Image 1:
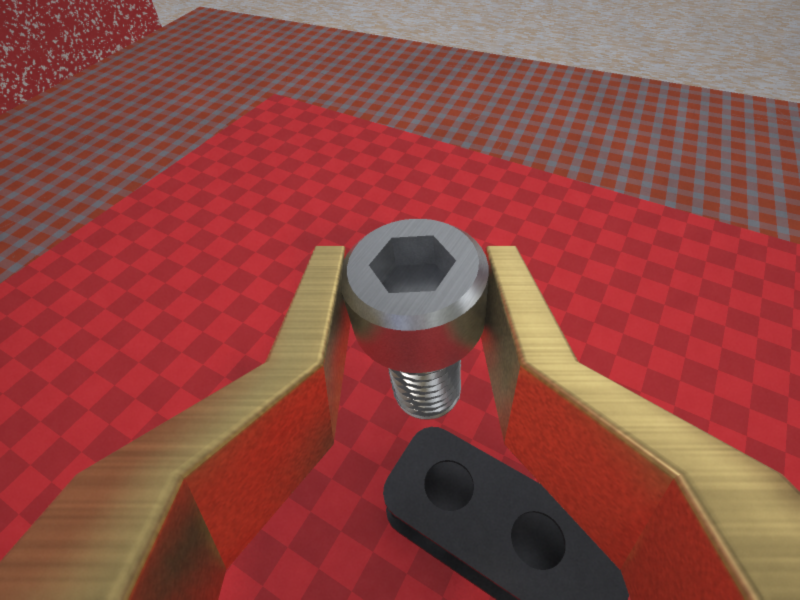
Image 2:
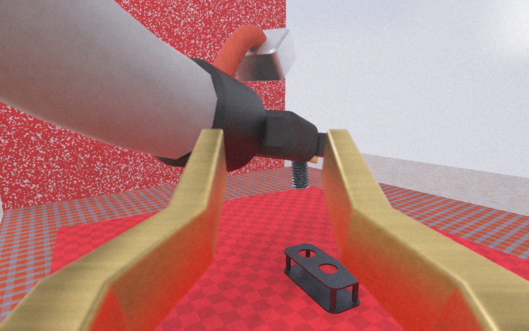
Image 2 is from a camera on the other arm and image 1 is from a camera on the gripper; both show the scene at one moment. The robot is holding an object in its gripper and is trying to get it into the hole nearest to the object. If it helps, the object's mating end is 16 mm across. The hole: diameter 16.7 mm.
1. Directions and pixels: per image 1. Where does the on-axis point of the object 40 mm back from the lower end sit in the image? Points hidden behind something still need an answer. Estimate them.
[413, 277]
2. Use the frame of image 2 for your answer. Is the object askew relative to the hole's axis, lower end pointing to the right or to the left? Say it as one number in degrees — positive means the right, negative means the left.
4
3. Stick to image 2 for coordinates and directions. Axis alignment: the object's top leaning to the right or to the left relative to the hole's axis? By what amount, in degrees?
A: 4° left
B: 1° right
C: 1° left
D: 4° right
A
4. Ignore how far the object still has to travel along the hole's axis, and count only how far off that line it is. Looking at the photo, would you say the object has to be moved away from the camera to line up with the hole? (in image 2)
No
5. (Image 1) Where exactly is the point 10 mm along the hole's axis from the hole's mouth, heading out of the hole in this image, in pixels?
[450, 474]
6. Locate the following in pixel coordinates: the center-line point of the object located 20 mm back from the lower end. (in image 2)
[299, 166]
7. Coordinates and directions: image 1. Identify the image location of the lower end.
[427, 390]
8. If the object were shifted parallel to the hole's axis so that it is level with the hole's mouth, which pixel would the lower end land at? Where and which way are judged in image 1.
[423, 478]
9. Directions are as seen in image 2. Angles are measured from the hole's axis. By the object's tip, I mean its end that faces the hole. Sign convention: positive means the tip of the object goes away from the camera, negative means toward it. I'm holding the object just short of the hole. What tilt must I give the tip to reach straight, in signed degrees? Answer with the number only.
2
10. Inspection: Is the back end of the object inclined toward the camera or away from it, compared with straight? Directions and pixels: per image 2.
The back end is inclined 2° away from the camera.
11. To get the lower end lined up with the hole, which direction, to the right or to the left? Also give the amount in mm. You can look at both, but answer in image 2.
Right, 7 mm
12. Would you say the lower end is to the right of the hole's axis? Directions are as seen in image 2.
No
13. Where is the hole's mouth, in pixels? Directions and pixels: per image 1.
[449, 484]
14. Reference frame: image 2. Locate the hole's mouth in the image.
[306, 253]
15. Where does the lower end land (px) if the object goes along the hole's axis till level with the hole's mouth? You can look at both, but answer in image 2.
[299, 250]
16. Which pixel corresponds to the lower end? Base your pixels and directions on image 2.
[300, 187]
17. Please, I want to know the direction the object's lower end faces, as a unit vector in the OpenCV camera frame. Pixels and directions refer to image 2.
[0.07, 0.99, 0.16]
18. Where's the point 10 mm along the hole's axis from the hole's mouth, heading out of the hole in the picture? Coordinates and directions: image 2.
[307, 243]
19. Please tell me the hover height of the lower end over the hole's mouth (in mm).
62 mm
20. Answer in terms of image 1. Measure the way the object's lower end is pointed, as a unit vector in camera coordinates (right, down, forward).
[0.10, 0.63, 0.77]
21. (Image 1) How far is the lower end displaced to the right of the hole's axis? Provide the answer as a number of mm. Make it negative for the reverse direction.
-9
